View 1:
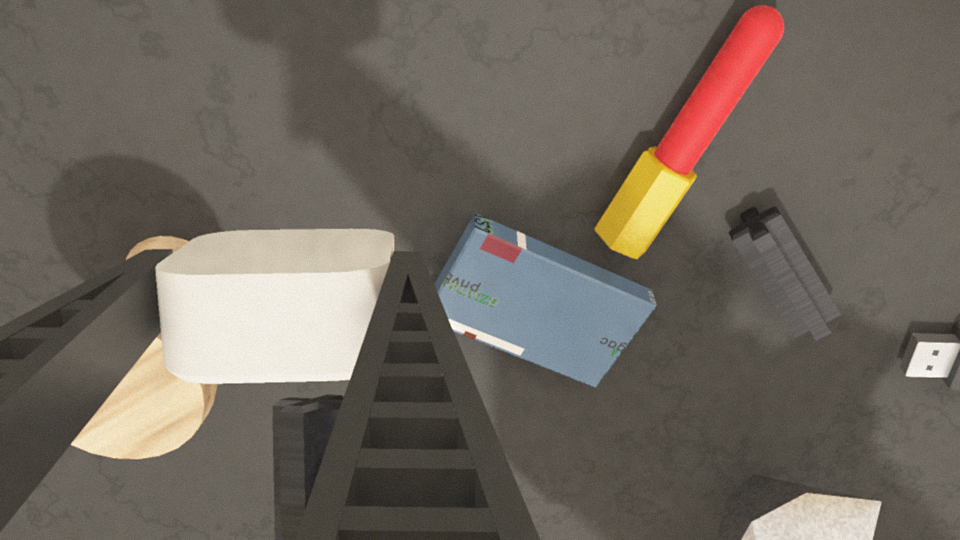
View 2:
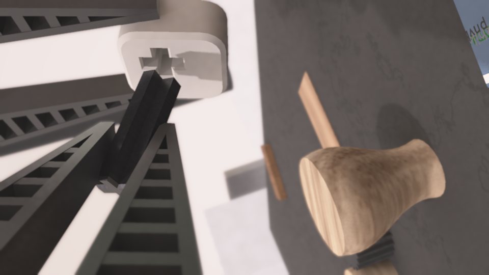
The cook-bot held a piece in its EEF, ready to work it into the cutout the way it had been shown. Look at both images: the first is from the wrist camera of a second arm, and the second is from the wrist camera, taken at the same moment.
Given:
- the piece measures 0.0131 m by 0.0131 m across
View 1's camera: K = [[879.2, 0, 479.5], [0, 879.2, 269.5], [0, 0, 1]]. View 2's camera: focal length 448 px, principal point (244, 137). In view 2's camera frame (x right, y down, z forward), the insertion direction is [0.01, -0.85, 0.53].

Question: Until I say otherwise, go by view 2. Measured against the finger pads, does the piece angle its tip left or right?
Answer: right
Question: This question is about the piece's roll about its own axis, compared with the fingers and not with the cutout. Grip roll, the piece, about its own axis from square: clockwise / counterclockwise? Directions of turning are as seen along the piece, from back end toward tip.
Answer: counterclockwise
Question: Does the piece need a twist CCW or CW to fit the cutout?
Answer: It needs a 26° twist CW.
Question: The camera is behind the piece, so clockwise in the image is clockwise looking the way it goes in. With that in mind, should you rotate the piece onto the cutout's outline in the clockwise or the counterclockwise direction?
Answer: Rotate it in the clockwise direction.
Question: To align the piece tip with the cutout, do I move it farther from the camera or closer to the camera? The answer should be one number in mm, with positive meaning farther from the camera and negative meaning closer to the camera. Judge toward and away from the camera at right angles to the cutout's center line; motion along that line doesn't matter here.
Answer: 0
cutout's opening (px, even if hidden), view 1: (311, 353)
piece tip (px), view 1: (315, 400)
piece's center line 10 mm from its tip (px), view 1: (316, 463)
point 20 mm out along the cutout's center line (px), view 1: (316, 473)
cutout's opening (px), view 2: (163, 63)
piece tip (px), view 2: (161, 82)
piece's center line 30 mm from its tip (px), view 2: (128, 162)
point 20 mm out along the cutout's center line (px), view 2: (155, 113)
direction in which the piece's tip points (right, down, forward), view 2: [0.22, -0.83, 0.52]
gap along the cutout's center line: 8 mm
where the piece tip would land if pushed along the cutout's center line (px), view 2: (164, 63)
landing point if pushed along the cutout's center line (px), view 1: (312, 352)
